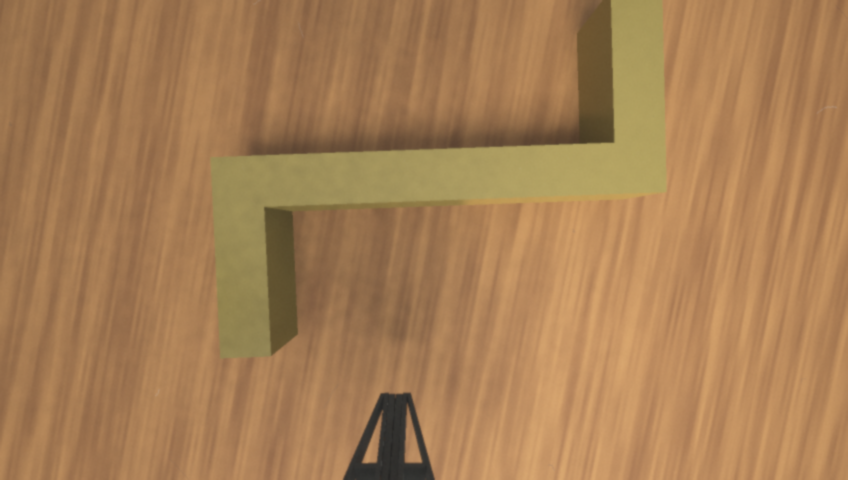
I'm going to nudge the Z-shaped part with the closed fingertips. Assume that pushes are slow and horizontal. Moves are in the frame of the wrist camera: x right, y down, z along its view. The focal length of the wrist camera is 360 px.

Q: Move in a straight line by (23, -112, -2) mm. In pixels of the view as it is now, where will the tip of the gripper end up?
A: (460, 87)

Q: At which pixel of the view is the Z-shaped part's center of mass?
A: (437, 180)

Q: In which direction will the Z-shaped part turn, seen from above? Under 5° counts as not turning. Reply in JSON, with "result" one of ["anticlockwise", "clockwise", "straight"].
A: {"result": "straight"}
